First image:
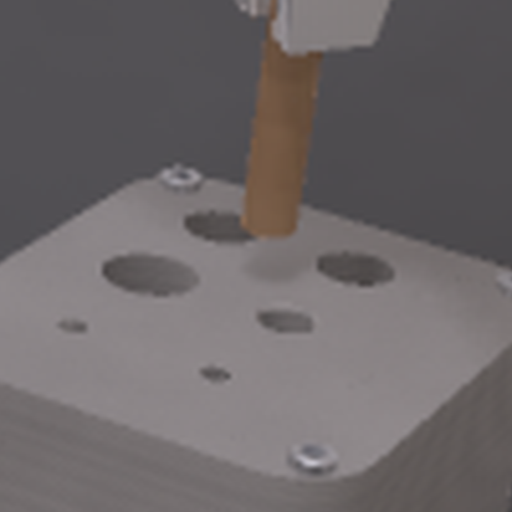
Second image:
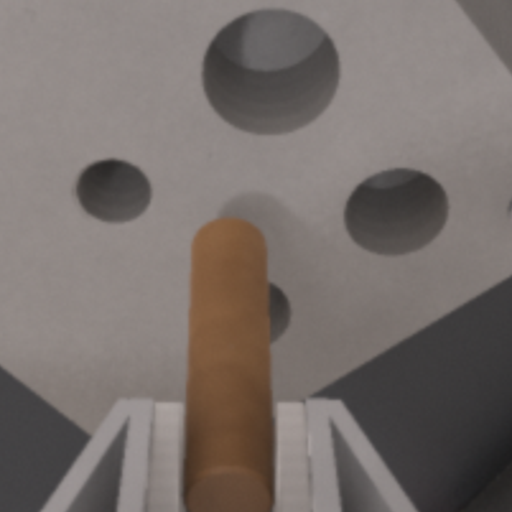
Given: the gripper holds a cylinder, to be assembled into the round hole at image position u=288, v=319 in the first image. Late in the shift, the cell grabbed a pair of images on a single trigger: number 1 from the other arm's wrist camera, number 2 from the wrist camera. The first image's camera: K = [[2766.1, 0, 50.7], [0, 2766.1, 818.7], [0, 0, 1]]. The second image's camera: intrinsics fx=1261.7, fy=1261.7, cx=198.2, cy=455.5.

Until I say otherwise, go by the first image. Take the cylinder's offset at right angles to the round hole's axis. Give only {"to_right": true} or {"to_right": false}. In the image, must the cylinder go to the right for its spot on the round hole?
{"to_right": true}

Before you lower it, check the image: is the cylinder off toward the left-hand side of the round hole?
Yes

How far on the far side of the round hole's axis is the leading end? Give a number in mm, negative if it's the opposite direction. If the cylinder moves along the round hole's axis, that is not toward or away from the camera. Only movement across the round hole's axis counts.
10.4

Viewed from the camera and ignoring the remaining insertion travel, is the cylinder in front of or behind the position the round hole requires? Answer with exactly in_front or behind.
behind
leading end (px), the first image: (268, 228)
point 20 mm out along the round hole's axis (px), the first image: (310, 164)
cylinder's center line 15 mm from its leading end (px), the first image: (284, 112)
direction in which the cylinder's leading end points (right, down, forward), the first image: [-0.09, 0.81, 0.58]
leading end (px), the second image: (229, 246)
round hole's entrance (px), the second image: (113, 194)
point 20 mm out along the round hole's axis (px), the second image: (98, 328)
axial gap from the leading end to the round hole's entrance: 6.9 mm
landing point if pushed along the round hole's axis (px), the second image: (229, 203)
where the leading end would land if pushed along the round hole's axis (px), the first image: (261, 280)
